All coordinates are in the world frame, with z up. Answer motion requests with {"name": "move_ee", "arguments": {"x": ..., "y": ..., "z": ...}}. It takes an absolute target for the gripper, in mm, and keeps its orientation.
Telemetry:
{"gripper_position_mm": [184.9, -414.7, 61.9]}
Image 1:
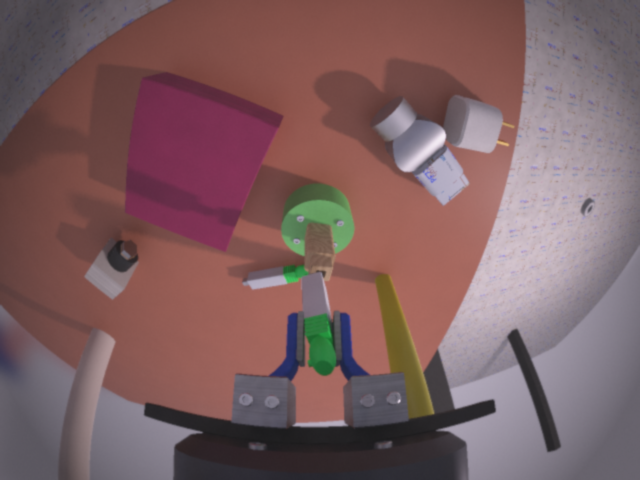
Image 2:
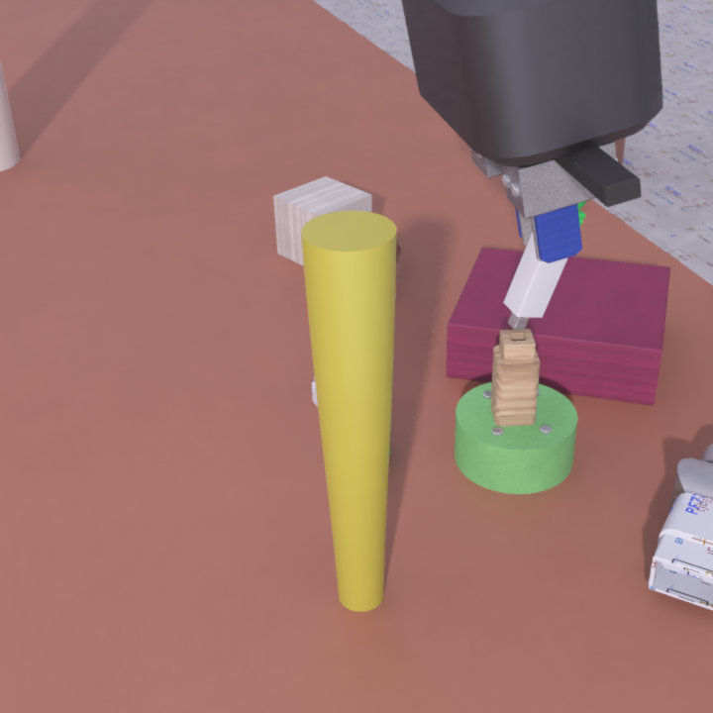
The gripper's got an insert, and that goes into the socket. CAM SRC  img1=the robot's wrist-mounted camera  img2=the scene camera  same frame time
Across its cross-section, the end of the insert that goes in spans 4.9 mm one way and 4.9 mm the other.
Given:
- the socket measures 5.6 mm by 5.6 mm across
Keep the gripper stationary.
{"name": "move_ee", "arguments": {"x": 184.9, "y": -414.7, "z": 61.9}}

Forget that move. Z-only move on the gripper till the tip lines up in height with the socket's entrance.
{"name": "move_ee", "arguments": {"x": 184.9, "y": -414.7, "z": 59.7}}
